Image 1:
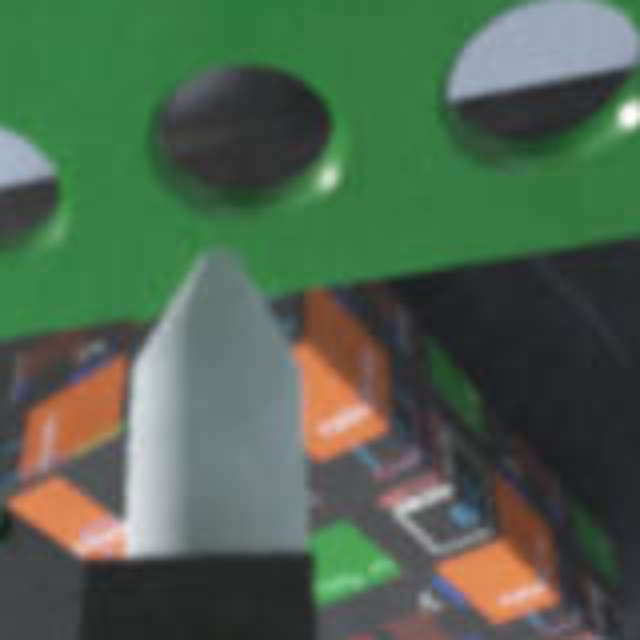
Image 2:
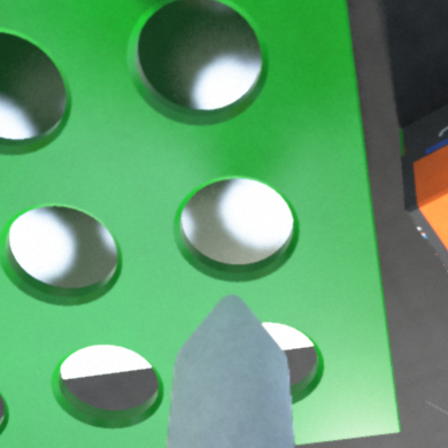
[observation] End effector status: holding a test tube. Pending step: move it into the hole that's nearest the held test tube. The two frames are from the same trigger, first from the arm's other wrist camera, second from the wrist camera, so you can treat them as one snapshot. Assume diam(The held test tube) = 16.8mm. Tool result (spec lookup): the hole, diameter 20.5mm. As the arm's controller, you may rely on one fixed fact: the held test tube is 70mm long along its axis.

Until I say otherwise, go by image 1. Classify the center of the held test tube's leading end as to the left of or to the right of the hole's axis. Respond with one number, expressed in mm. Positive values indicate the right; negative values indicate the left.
-3
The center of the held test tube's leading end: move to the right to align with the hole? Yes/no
Yes
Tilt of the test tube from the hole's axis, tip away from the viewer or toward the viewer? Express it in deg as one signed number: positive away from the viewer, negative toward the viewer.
-2
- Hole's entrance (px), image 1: (246, 147)
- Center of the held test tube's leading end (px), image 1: (219, 262)
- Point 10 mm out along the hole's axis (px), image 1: (246, 211)
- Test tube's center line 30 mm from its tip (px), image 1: (217, 507)
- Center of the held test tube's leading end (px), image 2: (231, 304)
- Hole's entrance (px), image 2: (236, 231)
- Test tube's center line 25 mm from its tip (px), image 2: (231, 420)
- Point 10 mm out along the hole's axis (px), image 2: (234, 263)
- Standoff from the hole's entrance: 18 mm
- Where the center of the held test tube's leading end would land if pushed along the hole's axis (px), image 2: (235, 244)
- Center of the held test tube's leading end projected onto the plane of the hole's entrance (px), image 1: (220, 147)
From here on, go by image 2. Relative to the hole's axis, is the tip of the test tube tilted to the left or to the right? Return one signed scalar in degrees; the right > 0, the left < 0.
-2
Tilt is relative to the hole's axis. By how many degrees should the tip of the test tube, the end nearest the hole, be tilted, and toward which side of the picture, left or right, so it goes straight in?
2° to the right
